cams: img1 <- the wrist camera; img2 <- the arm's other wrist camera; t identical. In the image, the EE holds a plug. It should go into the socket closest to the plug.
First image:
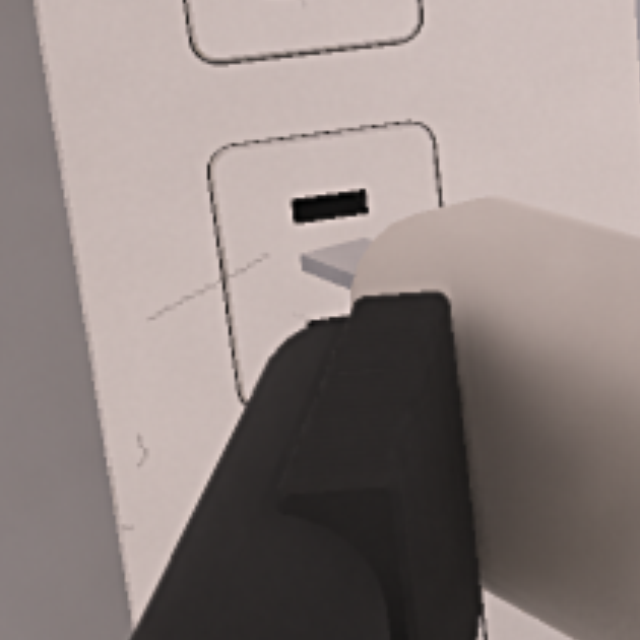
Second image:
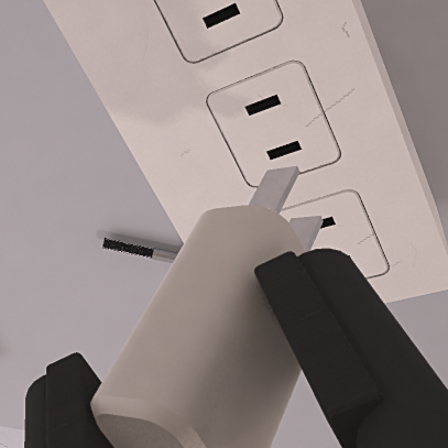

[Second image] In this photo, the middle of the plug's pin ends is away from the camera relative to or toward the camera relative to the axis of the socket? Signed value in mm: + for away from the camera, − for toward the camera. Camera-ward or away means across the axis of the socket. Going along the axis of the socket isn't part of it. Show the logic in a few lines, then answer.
The second image: tip at [295, 194], socket at [273, 128]
The first image: tip at [340, 322], socket at [337, 267]
Let g be the gap along the axis, d the offset away from the second image's camera, and s the offset to the right in the second image
s ≈ 4.4 mm
In the second image it looks 13.2 mm out along the axis: 0.49 g + 0.87 d - 0.02 s = 13.2
In the first image it looks 4.2 mm out along the axis: 0.31 g - 0.67 d - 0.67 s = 4.2
Solving: g = 25.3 mm, d = 1.0 mm
So: +1.0

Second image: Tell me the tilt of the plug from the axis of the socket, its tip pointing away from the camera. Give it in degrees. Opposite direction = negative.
-7

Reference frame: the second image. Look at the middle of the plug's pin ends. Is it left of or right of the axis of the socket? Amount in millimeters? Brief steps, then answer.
Tip at [295, 194], socket at [273, 128]
Gap along the axis ≈ 25.5 mm
Pushed straight in, it lands at [294, 131]
Its miss has a component of 20.7 px right
Scale that way ≈ 4.66 px/mm
Offset = 20.7 / 4.66 = 4.4 mm
So: right, 4.4 mm

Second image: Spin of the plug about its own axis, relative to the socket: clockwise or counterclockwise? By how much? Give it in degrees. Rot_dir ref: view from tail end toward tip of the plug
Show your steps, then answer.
Across its tip, its midline runs from [281, 196] to [311, 192]
Matched to the socket, that would run from [281, 196] to [311, 192]
So it's rolled about 0°
So: 0 degrees
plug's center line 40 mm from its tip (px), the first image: [612, 436]
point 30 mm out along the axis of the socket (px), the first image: [396, 357]
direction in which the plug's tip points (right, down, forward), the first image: [-0.66, -0.18, 0.73]
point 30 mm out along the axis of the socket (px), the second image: [272, 203]
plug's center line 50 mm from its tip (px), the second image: [199, 391]
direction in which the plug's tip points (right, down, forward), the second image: [0.51, -0.67, 0.55]
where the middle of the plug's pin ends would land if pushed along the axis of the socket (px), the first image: [295, 249]
